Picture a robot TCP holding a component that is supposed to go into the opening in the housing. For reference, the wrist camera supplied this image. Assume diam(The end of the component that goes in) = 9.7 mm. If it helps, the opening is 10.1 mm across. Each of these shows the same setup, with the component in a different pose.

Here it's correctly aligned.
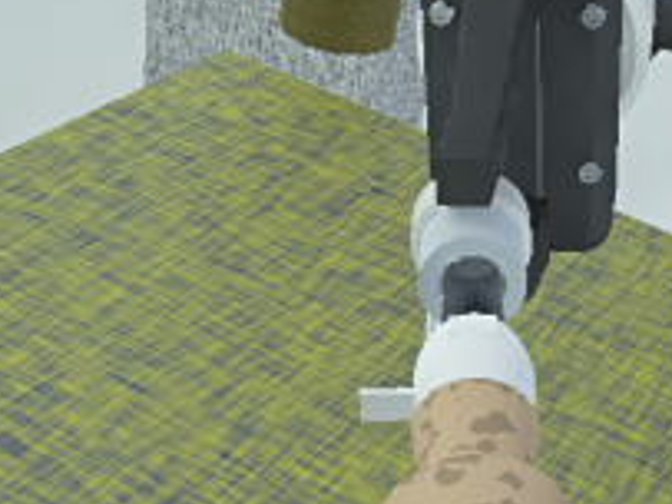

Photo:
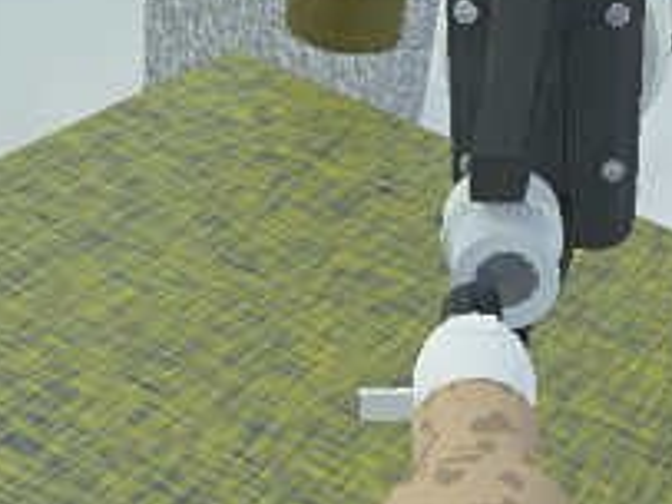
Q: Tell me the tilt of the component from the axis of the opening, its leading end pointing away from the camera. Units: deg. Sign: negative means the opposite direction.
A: 0

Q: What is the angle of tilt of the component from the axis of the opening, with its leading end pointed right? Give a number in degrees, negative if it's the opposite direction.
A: 0

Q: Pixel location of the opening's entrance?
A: (505, 282)

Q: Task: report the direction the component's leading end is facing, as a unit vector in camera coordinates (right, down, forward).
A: [-0.03, -0.57, 0.82]

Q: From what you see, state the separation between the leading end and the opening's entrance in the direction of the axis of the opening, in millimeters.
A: 8

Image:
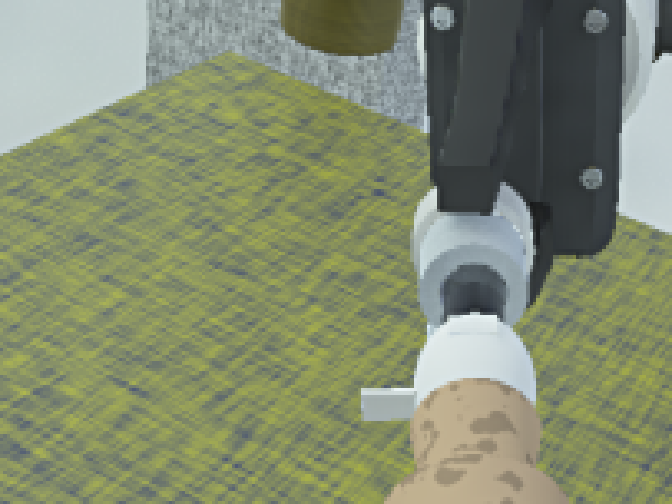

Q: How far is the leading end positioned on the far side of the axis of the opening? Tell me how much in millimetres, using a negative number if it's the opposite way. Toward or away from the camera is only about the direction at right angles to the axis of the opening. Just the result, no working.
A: 0

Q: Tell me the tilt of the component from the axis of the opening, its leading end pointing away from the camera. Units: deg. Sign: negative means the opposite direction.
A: 0

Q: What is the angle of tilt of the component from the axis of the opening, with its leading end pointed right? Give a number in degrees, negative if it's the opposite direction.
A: 0

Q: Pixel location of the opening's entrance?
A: (473, 293)

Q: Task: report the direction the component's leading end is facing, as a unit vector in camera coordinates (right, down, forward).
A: [-0.03, -0.57, 0.82]

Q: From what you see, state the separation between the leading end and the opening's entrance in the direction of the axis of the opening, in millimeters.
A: 5
